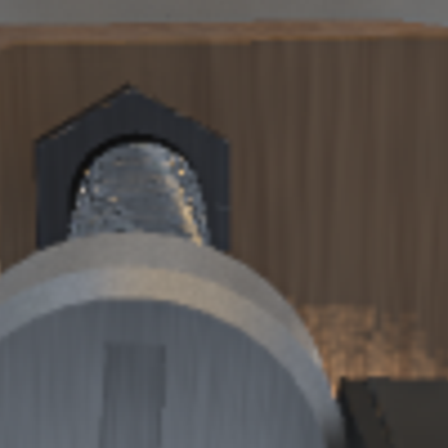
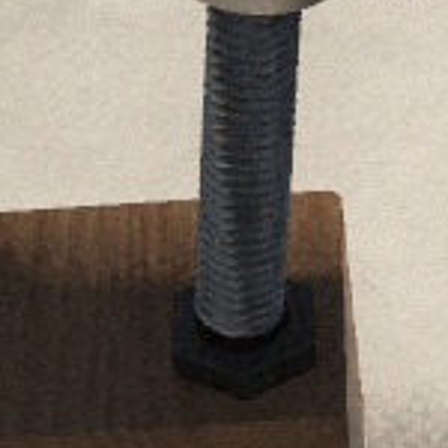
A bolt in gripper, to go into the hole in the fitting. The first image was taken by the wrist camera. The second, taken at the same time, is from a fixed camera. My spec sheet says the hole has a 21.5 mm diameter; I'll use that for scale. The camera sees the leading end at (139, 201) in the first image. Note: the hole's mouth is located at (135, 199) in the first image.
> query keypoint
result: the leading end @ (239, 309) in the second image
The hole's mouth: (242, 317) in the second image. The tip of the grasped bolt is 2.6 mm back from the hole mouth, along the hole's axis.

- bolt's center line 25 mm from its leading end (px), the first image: (138, 241)
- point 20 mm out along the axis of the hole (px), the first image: (152, 220)
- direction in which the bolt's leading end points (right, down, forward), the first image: [0.00, -0.24, 0.97]
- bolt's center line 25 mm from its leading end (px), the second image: (243, 223)
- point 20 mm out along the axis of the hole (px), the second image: (232, 253)
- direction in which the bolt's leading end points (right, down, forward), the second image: [-0.09, 0.74, 0.67]
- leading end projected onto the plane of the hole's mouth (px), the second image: (240, 318)
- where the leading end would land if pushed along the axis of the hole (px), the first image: (137, 198)

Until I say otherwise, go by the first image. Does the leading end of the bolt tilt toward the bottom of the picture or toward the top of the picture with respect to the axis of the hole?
up

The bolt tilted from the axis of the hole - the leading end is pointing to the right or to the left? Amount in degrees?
8 degrees right

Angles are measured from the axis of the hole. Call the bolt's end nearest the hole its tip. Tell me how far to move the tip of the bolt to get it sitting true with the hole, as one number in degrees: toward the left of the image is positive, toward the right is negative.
8°

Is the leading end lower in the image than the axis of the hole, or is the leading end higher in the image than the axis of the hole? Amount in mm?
0.0 mm

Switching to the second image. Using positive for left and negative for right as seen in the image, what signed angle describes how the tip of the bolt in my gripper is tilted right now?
8°

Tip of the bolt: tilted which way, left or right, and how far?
8° to the left
